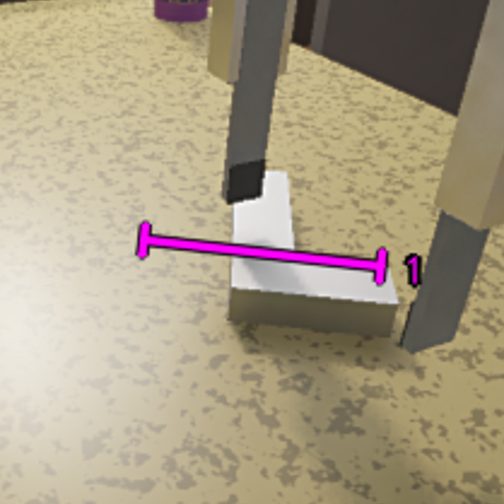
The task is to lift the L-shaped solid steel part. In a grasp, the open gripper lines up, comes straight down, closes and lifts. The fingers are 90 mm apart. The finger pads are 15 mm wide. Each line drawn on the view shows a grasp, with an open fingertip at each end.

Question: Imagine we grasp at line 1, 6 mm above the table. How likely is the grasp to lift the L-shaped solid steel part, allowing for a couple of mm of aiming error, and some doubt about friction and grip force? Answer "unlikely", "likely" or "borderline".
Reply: likely
